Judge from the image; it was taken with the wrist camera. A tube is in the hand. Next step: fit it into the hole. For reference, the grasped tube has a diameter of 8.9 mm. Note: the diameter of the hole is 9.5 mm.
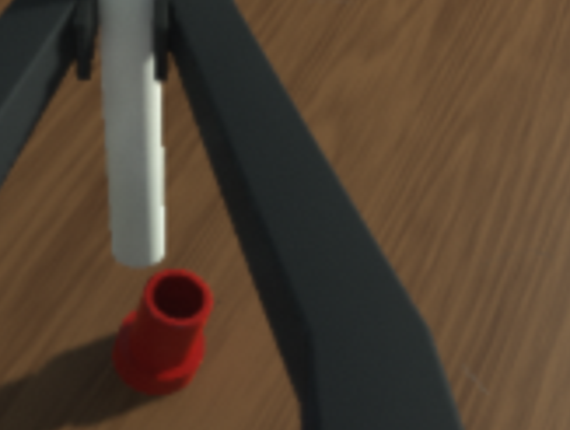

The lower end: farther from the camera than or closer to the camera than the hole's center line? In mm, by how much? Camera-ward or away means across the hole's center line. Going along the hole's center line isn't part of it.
farther, 1.6 mm

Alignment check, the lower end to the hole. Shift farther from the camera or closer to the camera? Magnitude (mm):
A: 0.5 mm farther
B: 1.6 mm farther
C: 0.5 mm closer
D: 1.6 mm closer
D
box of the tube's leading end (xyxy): [112, 232, 164, 267]

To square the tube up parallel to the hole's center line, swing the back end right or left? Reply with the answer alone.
right
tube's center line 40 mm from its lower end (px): (130, 62)
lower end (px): (138, 250)
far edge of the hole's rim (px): (184, 275)
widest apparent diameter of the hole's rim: 54 px
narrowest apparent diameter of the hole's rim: 44 px

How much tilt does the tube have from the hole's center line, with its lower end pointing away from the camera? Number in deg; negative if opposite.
-11

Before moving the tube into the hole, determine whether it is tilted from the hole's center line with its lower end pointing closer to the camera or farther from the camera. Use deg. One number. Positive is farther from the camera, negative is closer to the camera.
-11
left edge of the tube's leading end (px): (113, 246)
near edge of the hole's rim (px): (171, 318)
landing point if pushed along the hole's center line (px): (131, 273)

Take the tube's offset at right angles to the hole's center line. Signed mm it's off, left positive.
9.0 mm

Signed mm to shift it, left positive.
-9.0 mm
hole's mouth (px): (178, 296)
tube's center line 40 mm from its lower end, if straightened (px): (180, 109)
